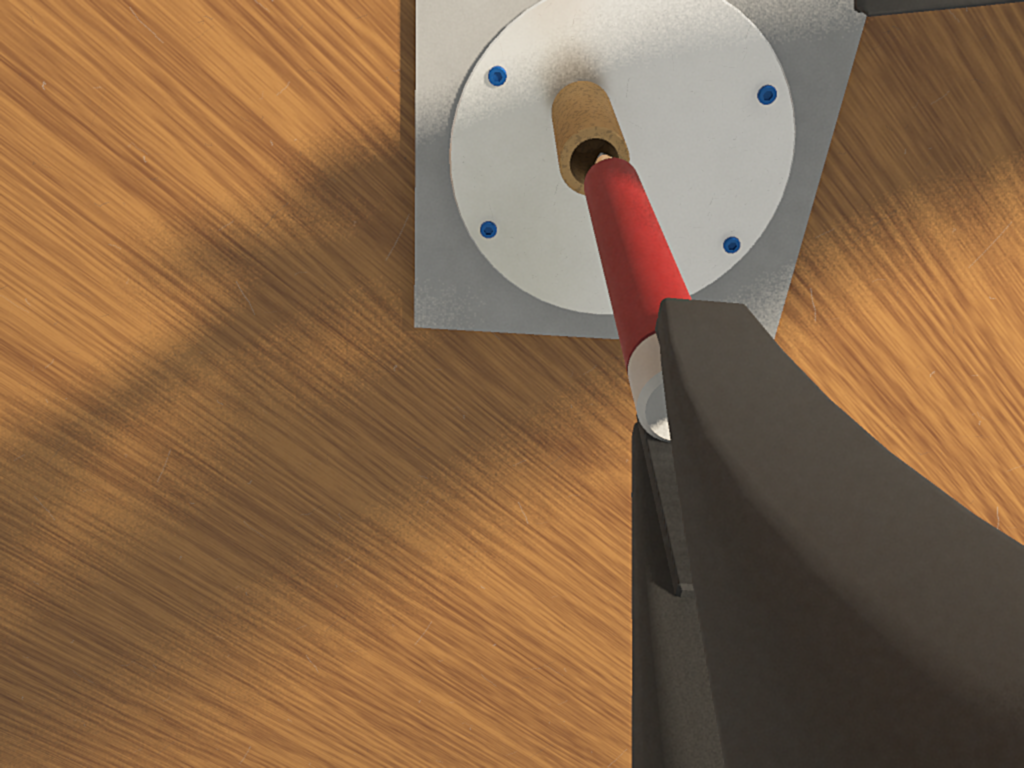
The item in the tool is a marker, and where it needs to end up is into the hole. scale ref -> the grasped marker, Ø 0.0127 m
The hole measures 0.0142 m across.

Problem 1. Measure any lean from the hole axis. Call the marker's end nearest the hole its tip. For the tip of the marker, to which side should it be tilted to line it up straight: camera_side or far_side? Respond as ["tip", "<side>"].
["tip", "camera_side"]
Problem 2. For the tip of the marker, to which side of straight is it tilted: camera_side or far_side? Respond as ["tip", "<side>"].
["tip", "far_side"]
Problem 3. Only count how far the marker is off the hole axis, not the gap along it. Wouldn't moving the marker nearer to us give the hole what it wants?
No
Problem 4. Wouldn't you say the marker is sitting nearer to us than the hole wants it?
Yes
